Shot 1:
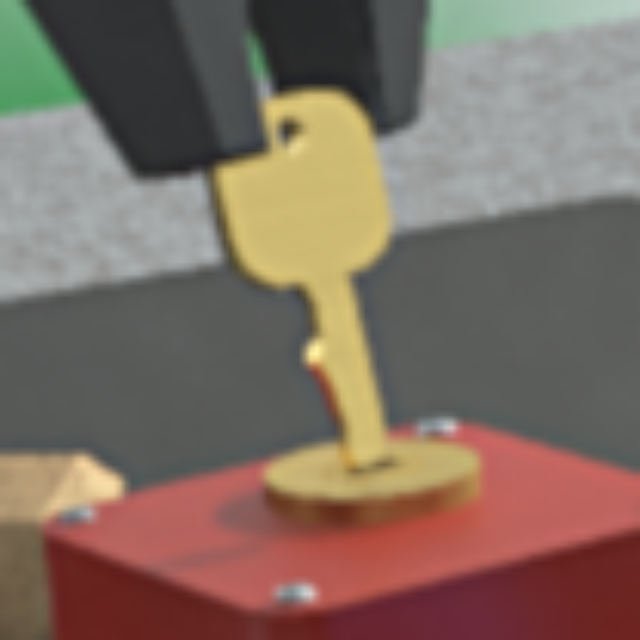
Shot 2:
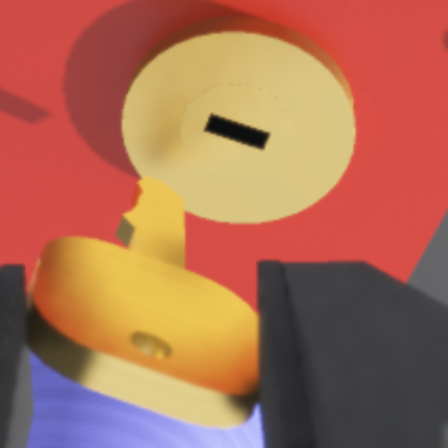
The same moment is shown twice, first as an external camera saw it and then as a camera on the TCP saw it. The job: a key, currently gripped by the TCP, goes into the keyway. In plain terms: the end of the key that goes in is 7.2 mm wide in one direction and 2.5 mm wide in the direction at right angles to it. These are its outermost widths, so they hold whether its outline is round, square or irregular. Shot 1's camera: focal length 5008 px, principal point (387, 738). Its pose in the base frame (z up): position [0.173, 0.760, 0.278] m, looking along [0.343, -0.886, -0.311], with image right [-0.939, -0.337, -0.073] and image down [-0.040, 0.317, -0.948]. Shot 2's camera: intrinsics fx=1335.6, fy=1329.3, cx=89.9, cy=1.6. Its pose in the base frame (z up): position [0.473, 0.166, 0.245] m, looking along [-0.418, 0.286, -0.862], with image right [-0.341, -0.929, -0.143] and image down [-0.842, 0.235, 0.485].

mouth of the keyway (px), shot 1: (371, 467)
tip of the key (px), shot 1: (361, 466)
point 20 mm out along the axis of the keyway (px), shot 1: (359, 310)
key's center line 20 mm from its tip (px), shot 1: (323, 306)
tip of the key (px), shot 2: (150, 188)
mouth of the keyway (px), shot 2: (237, 131)
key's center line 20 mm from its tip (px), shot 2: (148, 259)
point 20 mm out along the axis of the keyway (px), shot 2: (227, 242)
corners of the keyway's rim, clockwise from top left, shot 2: (210, 112), (271, 132), (263, 150), (203, 130)
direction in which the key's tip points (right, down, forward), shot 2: [0.06, -0.23, 0.97]
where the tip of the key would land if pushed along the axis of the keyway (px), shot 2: (153, 171)
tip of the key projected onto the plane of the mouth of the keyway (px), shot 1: (363, 492)

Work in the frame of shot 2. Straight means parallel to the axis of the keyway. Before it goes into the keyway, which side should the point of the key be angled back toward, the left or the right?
It should be angled back toward the right.

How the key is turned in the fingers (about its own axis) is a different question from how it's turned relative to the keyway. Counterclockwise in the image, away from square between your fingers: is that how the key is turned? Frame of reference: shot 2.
No

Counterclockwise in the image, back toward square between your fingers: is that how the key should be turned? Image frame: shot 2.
Yes

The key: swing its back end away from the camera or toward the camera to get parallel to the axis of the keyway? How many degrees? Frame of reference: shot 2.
away, 16°

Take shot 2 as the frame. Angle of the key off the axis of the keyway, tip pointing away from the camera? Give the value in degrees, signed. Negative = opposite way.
16

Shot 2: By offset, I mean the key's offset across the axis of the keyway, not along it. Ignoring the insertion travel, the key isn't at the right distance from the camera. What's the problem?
It's too far from the camera.

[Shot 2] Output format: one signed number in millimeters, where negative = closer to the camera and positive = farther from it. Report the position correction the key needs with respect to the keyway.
-7.4

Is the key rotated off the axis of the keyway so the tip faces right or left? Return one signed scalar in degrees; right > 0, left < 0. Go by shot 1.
9

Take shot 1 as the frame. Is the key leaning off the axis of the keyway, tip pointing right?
yes

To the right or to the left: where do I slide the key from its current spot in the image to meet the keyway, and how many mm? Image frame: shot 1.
To the right, 1.2 mm

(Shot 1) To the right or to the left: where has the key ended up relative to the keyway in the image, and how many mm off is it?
To the left, 1.2 mm

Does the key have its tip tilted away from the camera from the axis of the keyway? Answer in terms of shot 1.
no

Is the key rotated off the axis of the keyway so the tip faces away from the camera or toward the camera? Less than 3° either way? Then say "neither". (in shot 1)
toward
